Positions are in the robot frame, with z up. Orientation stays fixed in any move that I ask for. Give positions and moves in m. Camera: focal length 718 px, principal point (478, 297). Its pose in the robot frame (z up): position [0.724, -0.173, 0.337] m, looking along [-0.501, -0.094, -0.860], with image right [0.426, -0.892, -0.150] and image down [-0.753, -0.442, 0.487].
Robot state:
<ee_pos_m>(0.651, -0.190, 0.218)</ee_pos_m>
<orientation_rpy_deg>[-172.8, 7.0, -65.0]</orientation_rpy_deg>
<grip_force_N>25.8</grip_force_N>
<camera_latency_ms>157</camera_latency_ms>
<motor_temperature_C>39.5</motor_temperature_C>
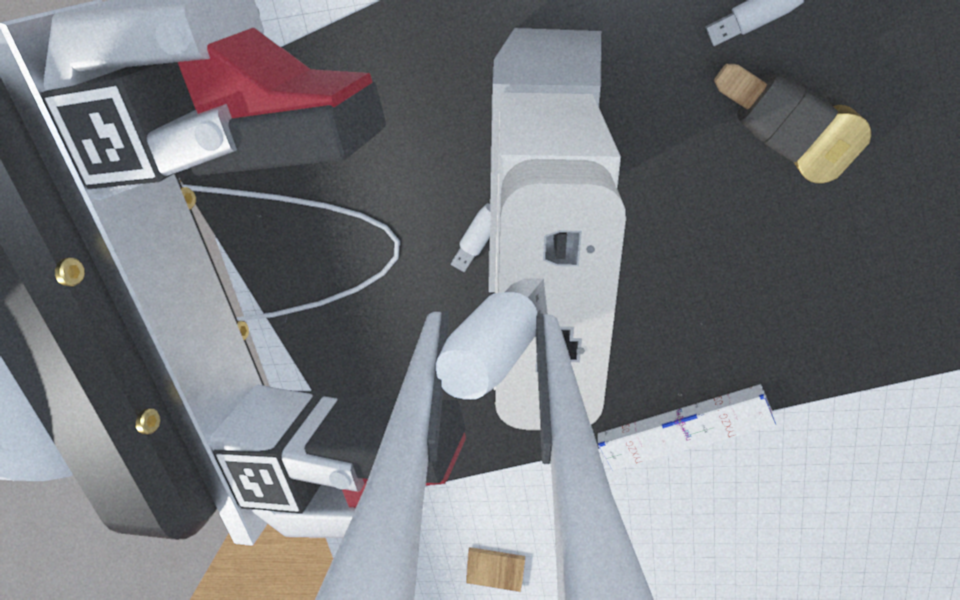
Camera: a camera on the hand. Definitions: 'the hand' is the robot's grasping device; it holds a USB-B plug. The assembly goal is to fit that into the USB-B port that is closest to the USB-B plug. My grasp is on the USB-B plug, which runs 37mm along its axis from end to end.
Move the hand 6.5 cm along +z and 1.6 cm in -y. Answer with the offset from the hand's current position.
(0.000, -0.016, 0.065)
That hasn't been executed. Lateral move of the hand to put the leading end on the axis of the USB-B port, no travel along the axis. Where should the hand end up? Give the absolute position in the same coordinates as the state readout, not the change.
(0.657, -0.196, 0.217)
